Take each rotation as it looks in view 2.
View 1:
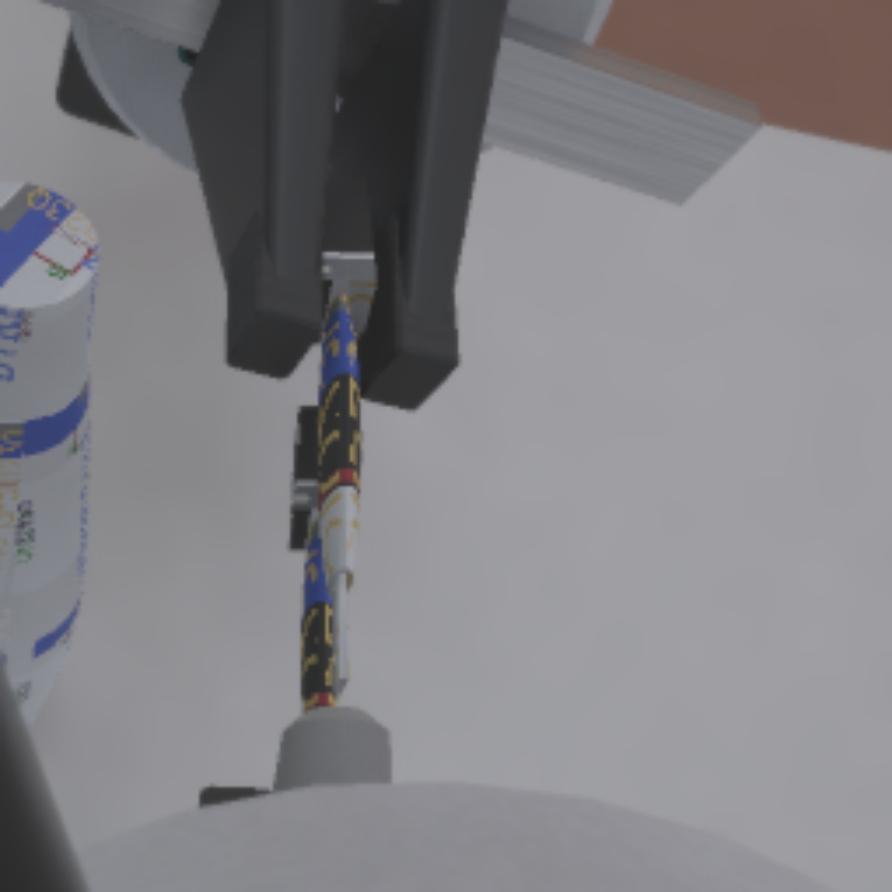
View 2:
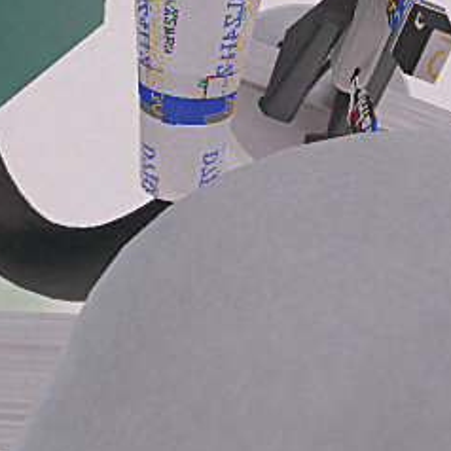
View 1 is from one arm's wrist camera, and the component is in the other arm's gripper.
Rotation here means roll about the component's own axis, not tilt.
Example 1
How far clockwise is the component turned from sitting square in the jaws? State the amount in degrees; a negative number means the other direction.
17.5

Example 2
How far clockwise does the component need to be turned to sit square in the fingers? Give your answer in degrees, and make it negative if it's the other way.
-17.5

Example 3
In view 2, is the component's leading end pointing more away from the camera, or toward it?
away
